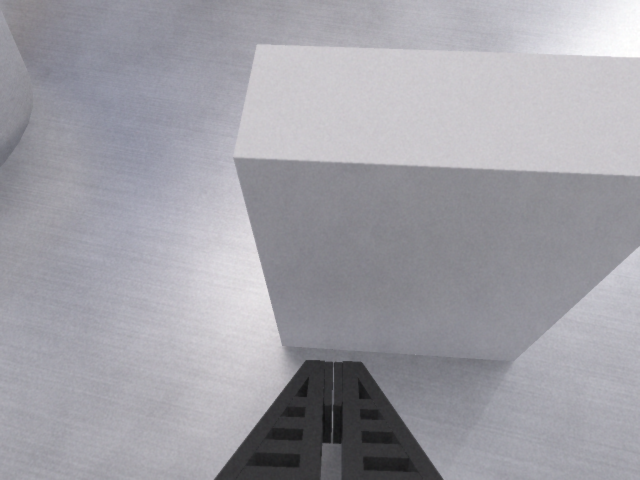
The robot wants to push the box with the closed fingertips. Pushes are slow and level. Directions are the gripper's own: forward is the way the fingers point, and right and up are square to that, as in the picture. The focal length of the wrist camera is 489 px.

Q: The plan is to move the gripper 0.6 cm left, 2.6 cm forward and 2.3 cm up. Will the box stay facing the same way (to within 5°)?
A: No.
